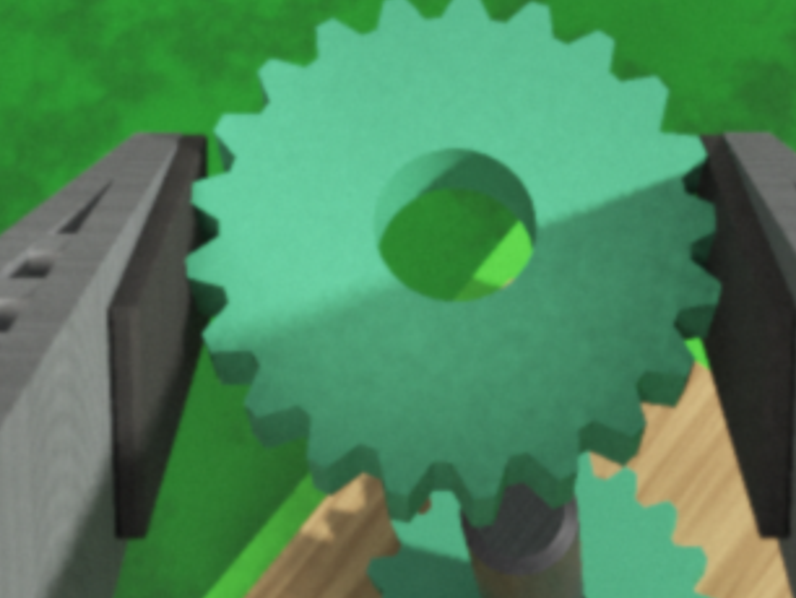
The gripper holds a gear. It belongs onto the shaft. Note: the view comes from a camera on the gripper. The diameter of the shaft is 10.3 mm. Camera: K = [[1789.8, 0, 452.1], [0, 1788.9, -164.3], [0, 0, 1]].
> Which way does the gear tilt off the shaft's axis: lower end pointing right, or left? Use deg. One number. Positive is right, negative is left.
-4.5
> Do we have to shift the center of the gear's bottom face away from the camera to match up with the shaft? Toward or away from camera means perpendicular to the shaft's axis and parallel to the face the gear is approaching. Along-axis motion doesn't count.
no
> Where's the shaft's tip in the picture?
(518, 508)
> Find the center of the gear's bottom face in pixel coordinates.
(454, 260)
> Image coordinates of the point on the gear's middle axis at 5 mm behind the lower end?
(454, 235)
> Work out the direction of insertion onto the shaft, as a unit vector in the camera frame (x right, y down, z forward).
[0.07, 0.57, 0.82]
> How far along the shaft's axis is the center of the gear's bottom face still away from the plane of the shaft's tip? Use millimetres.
Unclear from nearly end-on: probably 21 to 38 mm. A side view would settle it.
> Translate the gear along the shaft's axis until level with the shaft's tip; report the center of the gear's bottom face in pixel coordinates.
(475, 367)
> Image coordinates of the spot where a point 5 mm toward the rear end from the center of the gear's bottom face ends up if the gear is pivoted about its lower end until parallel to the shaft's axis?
(449, 235)
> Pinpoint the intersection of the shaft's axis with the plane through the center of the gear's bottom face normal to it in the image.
(502, 418)
